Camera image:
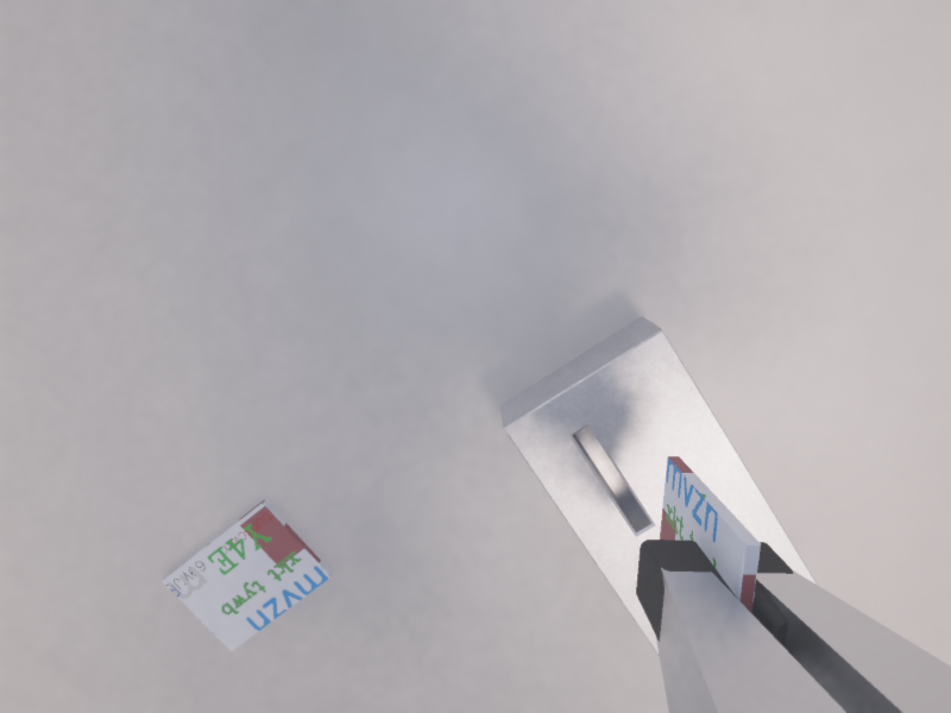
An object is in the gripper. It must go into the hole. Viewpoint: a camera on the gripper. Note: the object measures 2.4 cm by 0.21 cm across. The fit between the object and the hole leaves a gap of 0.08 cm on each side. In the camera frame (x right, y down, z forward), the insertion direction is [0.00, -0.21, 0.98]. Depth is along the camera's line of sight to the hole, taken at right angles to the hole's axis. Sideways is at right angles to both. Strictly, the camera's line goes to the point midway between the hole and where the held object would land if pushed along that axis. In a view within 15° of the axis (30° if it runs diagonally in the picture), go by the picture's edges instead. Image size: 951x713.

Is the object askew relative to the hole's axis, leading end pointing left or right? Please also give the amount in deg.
Left, 2°
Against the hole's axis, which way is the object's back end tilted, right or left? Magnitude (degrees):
Right, 2°
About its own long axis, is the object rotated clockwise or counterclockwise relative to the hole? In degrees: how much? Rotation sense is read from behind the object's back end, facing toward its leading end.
Clockwise, 35°
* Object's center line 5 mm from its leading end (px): (675, 533)
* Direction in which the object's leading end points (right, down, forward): [-0.02, -0.20, 0.98]
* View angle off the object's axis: 31°
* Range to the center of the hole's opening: 14.3 cm
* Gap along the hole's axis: 1.85 cm
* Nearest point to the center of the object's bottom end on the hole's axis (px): (634, 523)
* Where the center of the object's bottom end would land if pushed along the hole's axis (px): (640, 478)
